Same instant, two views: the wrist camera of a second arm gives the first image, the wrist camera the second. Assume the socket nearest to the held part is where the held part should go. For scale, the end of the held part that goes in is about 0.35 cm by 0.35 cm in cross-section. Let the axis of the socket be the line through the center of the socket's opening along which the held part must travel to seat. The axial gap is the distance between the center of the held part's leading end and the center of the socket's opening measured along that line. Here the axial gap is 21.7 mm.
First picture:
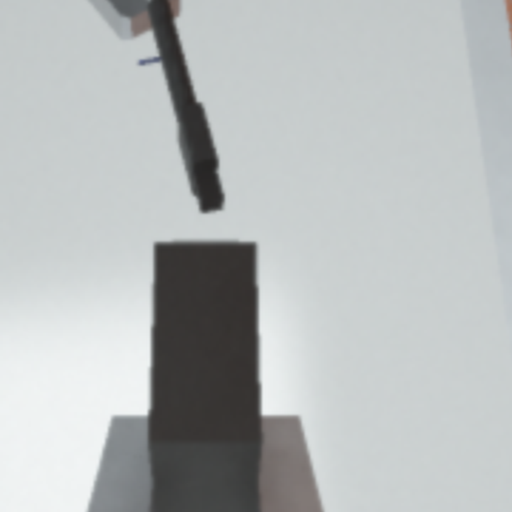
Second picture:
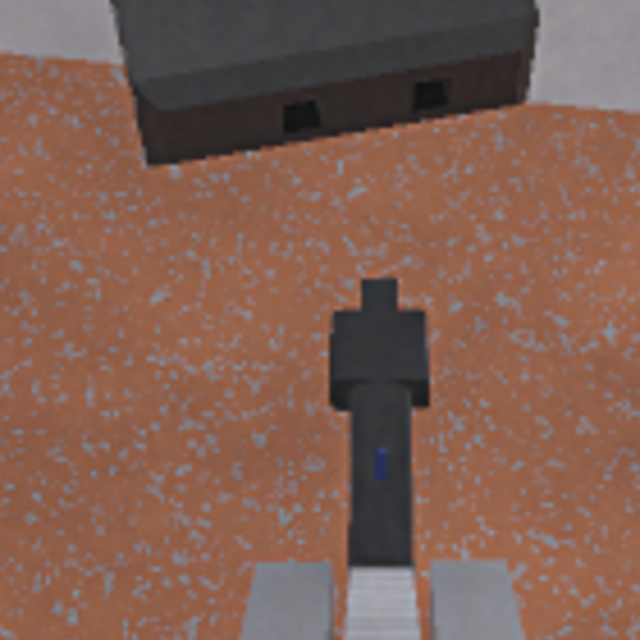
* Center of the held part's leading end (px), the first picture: [212, 205]
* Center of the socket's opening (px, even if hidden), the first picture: [207, 313]
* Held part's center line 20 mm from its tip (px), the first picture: [181, 91]
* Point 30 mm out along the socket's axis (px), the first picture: [207, 149]
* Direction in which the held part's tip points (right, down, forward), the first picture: [0.24, 0.94, -0.25]
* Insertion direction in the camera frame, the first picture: [0.00, 0.89, -0.46]
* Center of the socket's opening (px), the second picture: [303, 116]
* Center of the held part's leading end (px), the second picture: [378, 291]
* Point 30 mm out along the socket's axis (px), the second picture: [369, 363]
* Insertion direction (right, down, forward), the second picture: [-0.23, -0.91, 0.36]
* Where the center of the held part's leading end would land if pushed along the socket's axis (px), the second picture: [330, 117]
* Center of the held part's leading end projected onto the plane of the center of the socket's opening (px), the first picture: [213, 326]

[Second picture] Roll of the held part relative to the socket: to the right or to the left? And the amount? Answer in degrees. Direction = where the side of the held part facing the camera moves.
Unclear from this view: probably between 18° left and 13° right. A closer look or another angle would help.

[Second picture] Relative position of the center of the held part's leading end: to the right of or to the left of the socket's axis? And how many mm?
2.7 mm right

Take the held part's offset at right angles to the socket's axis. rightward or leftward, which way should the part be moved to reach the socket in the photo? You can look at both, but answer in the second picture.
leftward

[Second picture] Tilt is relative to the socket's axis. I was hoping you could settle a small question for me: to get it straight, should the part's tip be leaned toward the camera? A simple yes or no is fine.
Yes

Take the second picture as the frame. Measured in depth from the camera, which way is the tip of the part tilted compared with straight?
Away from the camera

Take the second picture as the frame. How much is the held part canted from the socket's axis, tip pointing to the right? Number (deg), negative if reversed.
10

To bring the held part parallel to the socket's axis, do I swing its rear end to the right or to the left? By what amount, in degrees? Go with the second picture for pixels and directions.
10° right

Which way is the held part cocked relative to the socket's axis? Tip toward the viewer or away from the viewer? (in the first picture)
Away
